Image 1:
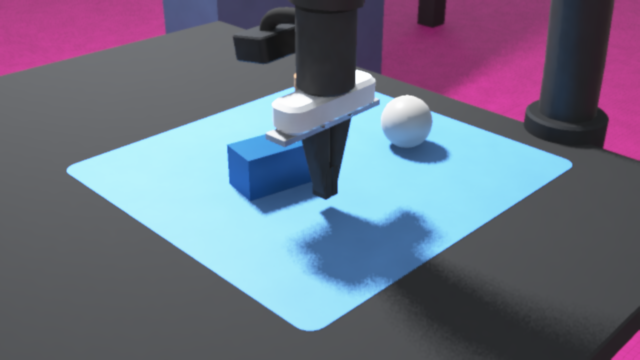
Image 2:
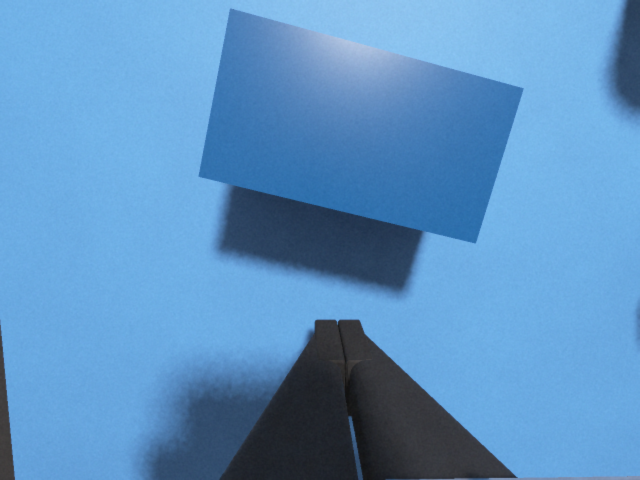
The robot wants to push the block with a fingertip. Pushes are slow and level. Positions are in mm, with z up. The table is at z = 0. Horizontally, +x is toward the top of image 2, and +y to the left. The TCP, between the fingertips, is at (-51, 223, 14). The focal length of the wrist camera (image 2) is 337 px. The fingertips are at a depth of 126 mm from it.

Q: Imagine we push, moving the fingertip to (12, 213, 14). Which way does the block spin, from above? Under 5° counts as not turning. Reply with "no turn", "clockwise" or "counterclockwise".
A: counterclockwise
